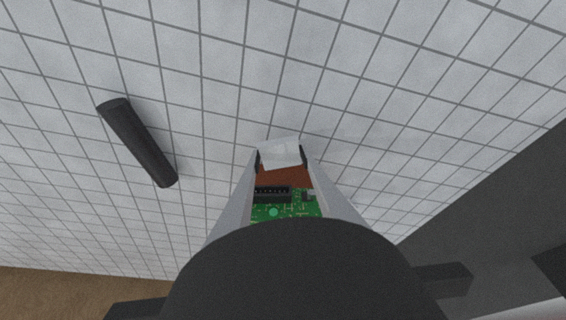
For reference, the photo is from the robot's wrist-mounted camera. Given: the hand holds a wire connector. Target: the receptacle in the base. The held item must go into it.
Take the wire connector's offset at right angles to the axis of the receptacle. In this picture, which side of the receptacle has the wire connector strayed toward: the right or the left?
It has strayed toward the right.
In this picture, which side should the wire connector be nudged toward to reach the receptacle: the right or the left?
It should be nudged toward the left.
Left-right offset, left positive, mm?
-13 mm
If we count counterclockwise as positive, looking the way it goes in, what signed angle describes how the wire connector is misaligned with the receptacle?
5.8°
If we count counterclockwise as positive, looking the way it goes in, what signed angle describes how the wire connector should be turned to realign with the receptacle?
-5.8°
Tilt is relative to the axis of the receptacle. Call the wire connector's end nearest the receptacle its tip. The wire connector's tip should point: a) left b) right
a
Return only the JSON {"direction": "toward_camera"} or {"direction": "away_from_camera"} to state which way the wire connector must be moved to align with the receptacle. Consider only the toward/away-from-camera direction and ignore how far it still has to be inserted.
{"direction": "toward_camera"}
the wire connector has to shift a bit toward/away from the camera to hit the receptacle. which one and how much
toward, 15 mm
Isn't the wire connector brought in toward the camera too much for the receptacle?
No
